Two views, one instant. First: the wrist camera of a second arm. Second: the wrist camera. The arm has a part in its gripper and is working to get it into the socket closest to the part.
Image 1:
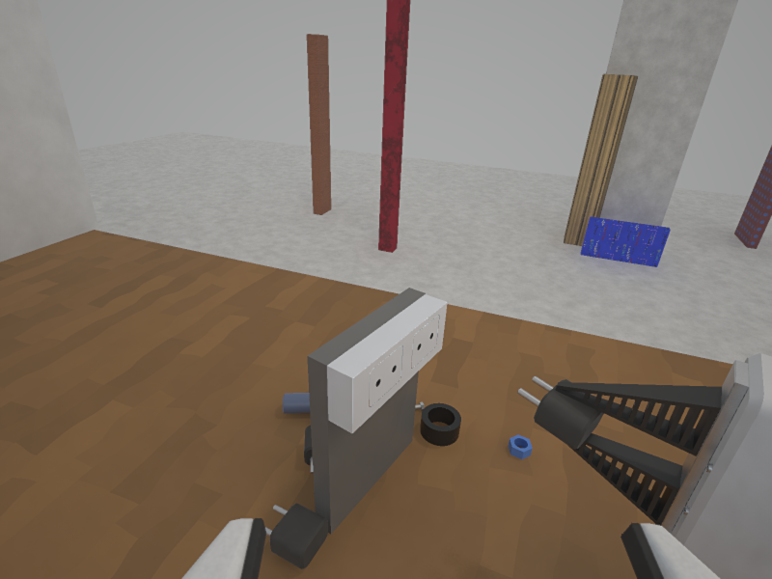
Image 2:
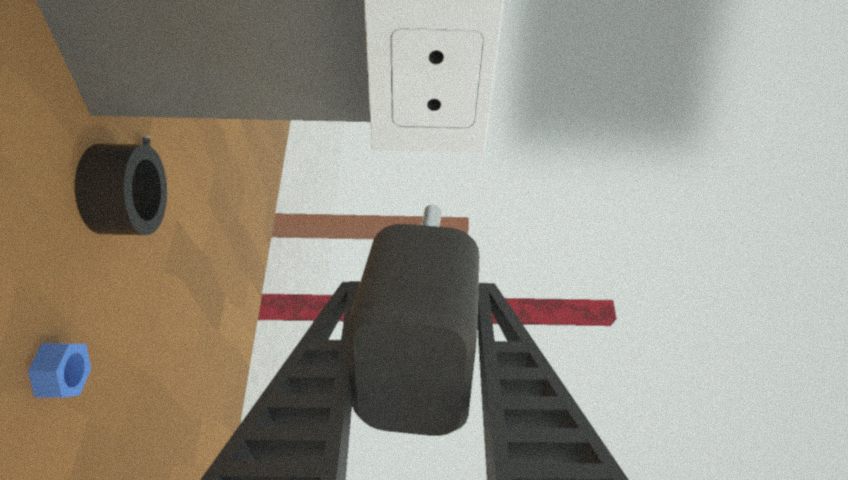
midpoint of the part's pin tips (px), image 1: (526, 384)
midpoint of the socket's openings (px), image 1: (425, 341)
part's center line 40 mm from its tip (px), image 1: (581, 420)
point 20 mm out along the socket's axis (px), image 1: (448, 350)
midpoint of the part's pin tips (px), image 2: (431, 241)
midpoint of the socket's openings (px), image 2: (435, 81)
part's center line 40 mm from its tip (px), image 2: (413, 354)
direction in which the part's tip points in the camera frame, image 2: [0.10, -0.57, 0.81]
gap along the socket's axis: 79.5 mm
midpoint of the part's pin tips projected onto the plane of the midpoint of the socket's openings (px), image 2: (429, 81)
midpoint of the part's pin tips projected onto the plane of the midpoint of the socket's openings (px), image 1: (425, 343)
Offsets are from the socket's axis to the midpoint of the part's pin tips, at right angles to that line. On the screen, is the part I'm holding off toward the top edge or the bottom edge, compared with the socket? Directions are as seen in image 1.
bottom
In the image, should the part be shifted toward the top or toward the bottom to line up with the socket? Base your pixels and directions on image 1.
Toward the top
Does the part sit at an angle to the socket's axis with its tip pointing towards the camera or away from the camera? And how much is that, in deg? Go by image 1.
away, 5 degrees
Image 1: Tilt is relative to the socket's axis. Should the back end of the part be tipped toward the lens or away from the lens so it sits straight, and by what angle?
Away from the lens, 5°
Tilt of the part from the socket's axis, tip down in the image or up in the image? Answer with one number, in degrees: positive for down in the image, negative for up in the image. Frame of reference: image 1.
-11
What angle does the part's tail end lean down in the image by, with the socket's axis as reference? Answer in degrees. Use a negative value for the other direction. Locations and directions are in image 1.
11
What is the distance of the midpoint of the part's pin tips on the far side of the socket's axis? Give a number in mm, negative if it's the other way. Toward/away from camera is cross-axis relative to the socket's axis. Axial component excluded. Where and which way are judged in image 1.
1.0
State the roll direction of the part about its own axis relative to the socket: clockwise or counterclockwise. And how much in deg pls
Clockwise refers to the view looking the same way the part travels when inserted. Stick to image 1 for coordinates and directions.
counterclockwise, 1 degree
